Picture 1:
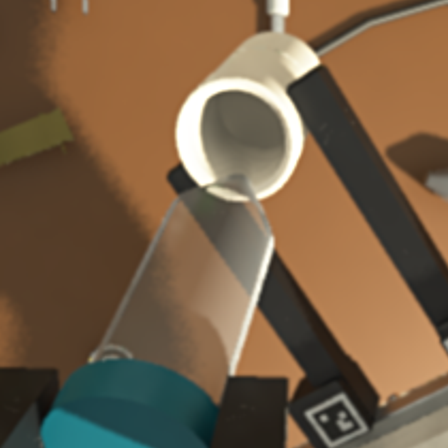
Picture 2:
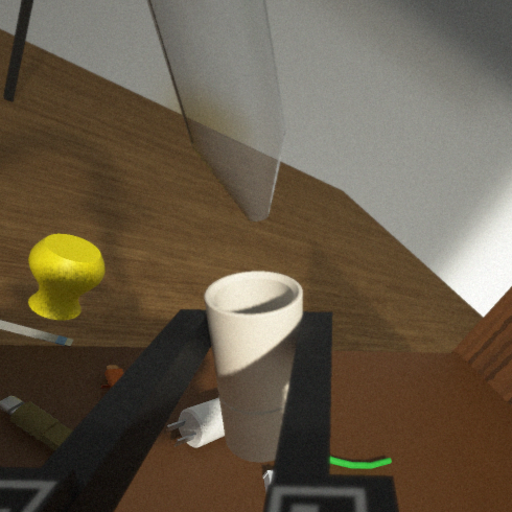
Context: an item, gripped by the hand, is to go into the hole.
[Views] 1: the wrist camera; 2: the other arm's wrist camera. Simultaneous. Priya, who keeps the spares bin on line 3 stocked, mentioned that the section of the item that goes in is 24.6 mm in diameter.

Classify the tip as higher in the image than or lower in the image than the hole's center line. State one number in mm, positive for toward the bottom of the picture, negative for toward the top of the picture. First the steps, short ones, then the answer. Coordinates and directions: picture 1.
Tip at (239, 184), hole at (236, 142)
Gap along the axis ≈ 27.7 mm
Pushed straight in, it lands at (259, 150)
Its miss has a component of 8.1 px toward the bottom of the picture
Scale that way ≈ 3.71 px/mm
Offset = 8.1 / 3.71 = 2.2 mm
Answer: +2.2
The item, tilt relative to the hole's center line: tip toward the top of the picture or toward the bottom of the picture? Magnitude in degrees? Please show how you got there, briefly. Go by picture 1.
Tip at (239, 184)
50 mm back along its center line: (187, 313)
If it were straight, that would be at (188, 271)
The difference has a component of 45.0 px toward the bottom of the picture
At about 4.65 px/mm, that's 45.0 / 4.65 = 9.7 mm
Its back end leans asin(9.7 / 50) = 11° that way, so its tip points toward the top of the picture
Answer: up, 11°
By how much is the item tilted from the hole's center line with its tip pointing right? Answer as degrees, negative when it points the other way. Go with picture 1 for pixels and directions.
+2
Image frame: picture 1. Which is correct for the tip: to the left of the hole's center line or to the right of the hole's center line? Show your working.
Tip at (239, 184), hole at (236, 142)
Gap along the axis ≈ 27.7 mm
Pushed straight in, it lands at (259, 150)
Its miss has a component of 22.6 px right
Scale that way ≈ 3.64 px/mm
Offset = 22.6 / 3.64 = 6.2 mm
Answer: right
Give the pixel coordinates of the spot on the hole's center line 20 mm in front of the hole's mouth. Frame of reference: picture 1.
(220, 165)
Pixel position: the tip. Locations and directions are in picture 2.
(258, 216)
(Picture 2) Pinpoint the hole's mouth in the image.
(254, 291)
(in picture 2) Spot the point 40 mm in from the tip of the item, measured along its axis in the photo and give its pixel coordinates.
(220, 56)
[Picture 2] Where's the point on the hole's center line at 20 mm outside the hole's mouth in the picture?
(250, 235)
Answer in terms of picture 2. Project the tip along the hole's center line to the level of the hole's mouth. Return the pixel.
(263, 298)
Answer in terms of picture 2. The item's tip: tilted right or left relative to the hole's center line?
right
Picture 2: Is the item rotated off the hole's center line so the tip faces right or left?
right
